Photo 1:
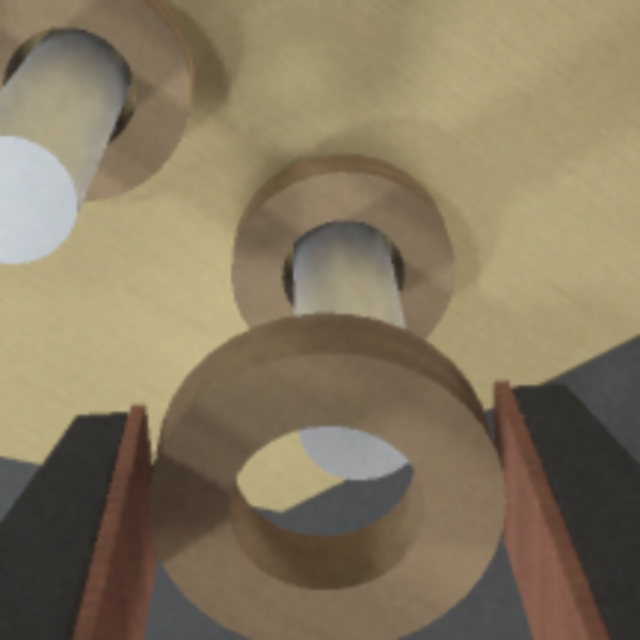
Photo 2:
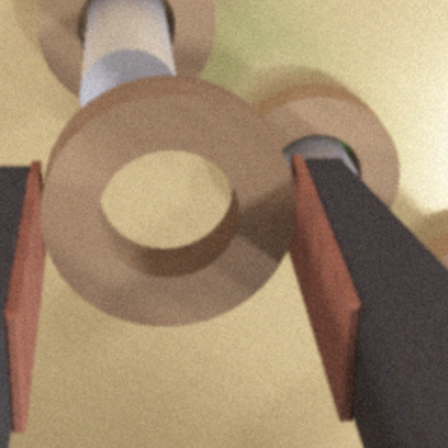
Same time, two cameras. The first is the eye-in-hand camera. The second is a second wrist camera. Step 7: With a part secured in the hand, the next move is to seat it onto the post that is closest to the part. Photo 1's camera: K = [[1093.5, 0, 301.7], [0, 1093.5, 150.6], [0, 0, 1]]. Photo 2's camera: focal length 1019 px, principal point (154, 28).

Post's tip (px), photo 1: (362, 427)
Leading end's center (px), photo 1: (324, 460)
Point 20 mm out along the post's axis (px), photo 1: (376, 543)
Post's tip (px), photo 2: (129, 95)
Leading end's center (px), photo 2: (166, 188)
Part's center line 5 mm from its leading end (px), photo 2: (168, 205)
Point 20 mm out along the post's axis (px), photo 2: (131, 146)
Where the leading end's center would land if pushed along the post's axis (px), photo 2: (160, 143)
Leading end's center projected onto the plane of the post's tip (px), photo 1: (318, 372)
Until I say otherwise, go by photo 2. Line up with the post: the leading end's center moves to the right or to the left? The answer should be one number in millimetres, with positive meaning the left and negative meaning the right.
4.2
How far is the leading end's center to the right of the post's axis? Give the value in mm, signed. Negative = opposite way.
4.2
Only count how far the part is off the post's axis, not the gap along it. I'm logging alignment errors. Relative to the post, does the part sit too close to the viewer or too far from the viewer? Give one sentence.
It sits too far from the viewer.
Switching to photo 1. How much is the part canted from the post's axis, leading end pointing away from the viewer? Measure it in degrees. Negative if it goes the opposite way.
1
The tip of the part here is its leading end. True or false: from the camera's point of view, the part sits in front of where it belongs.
True
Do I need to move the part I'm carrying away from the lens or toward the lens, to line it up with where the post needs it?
I need to move it away from the lens.
